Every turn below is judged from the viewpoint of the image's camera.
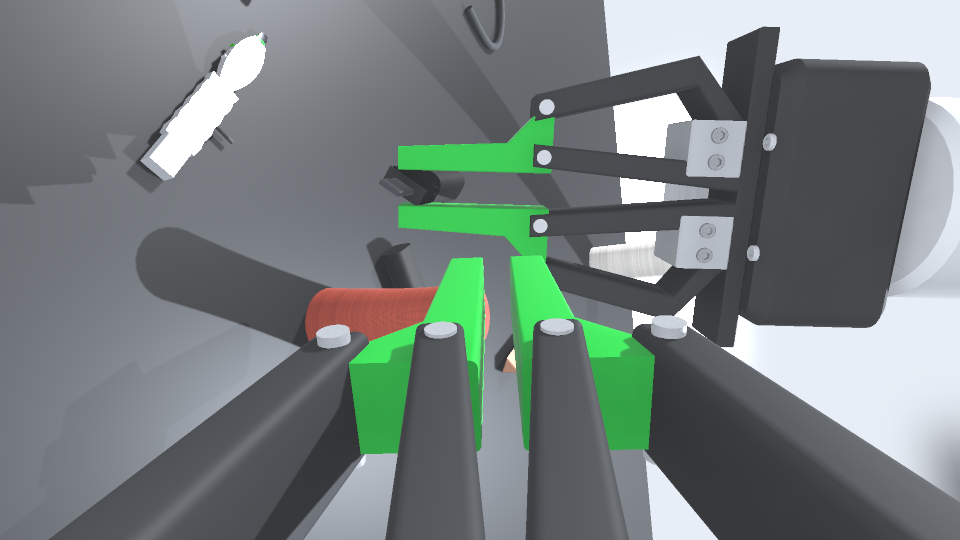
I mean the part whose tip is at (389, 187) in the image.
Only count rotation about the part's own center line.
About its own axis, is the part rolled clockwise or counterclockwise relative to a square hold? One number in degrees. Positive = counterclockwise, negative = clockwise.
-30

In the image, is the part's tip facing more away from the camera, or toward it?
Toward
